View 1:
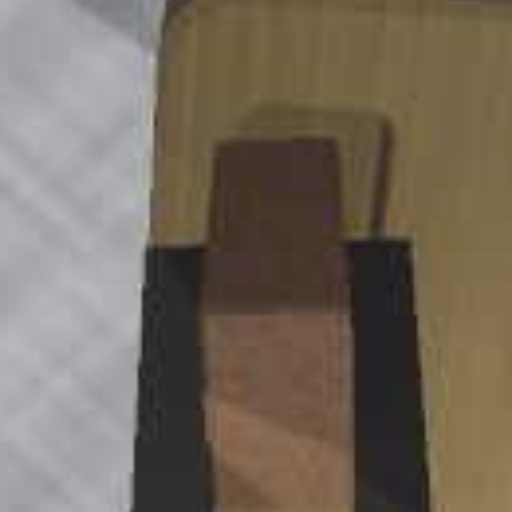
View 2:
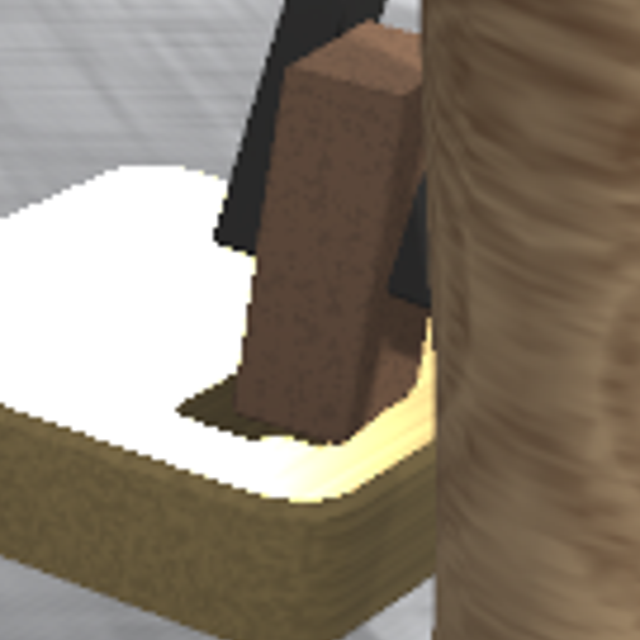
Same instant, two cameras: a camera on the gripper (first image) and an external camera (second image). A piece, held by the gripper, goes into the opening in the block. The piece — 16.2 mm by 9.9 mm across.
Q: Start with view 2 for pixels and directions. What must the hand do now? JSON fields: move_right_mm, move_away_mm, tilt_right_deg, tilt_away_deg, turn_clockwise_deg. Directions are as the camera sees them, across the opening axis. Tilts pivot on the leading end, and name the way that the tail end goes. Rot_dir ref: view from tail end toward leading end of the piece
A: {"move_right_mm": -2.4, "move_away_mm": 0.0, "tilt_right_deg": -2, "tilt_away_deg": 0, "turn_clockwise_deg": 7}
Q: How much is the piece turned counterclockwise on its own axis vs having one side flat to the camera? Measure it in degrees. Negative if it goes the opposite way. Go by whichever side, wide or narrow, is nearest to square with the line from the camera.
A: -19
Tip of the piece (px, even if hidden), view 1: (280, 229)
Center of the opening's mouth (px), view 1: (307, 217)
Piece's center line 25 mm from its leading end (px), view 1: (278, 387)
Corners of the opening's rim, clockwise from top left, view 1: (240, 106), (394, 115), (369, 321), (225, 312)
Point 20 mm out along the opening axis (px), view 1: (317, 334)
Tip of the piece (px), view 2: (324, 400)
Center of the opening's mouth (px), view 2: (294, 400)
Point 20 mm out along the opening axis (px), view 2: (326, 162)
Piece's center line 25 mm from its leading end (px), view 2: (376, 102)
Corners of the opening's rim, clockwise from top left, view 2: (168, 411), (286, 346), (416, 389), (302, 457)
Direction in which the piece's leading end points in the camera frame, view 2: [-0.10, 0.88, 0.46]
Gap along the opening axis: 0 mm
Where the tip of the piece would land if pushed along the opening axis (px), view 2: (324, 404)
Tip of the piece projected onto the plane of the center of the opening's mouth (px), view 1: (279, 227)
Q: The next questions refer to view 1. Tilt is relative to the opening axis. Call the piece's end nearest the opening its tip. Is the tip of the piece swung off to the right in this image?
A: Yes.
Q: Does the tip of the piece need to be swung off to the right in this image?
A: No.
